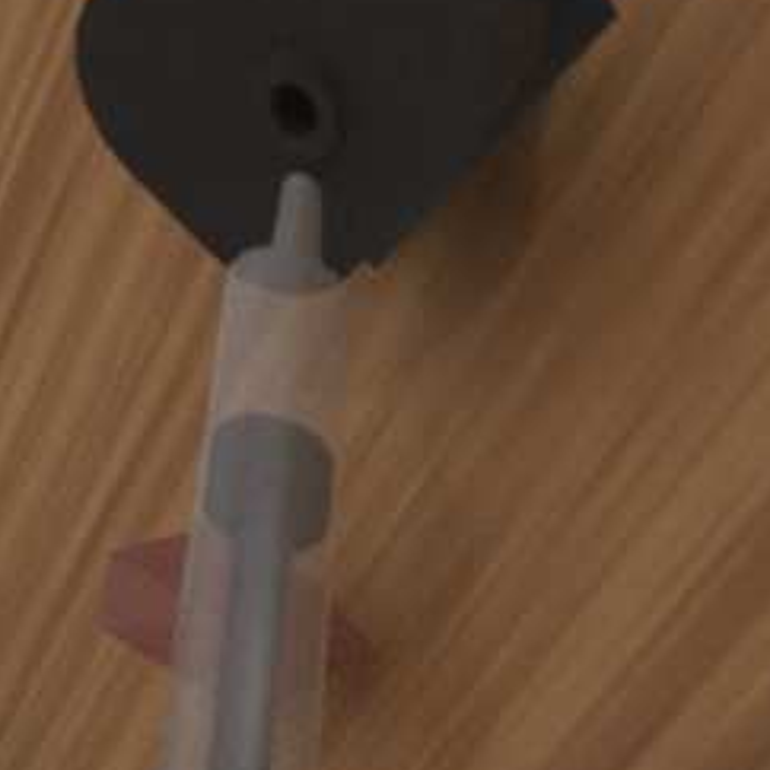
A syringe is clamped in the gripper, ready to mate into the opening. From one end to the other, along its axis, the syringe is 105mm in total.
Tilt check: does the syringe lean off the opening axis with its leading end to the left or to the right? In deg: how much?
left, 9°
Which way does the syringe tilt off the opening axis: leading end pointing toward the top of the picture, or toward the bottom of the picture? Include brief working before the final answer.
Leading end at [303, 191]
50 mm back along its center line: [252, 643]
If it were straight, that would be at [28, 454]
The difference has a component of 229.4 px toward the bottom of the picture
At about 14.27 px/mm, that's 229.4 / 14.27 = 16.1 mm
Its rear end leans asin(16.1 / 50) = 19° that way, so its leading end points toward the top of the picture
Final answer: up
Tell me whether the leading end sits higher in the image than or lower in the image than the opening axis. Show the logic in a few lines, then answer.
Leading end at [303, 191], opening at [293, 110]
Gap along the axis ≈ 20.8 mm
Pushed straight in, it lands at [371, 126]
Its miss has a component of 13.8 px toward the bottom of the picture
Scale that way ≈ 11.7 px/mm
Offset = 13.8 / 11.7 = 1.2 mm
Final answer: lower
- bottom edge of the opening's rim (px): [300, 138]
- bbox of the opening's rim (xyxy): [269, 82, 316, 138]
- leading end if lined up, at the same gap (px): [214, 174]
